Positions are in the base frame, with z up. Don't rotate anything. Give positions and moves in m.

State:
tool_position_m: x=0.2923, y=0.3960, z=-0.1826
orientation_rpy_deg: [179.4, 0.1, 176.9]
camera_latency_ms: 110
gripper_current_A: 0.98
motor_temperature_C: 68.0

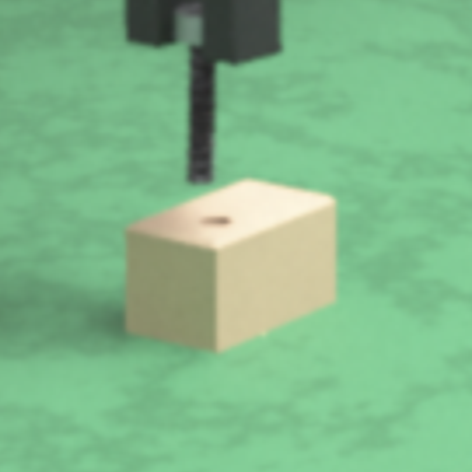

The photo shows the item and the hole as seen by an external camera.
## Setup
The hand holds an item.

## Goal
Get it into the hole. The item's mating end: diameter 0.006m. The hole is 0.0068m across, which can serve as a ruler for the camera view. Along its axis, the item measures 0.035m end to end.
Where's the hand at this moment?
x=0.2923, y=0.3960, z=-0.1826

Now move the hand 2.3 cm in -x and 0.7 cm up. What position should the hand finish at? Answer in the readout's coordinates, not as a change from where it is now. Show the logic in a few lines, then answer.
Now at x=0.2923, y=0.3960, z=-0.1826
Move by x=-0.0230, y=0.0000, z=0.0070
x: 0.2923 - 0.0230 = 0.2693
y: 0.3960 + 0.0000 = 0.3960
z: -0.1826 + 0.0070 = -0.1756
=> x=0.2693, y=0.3960, z=-0.1756
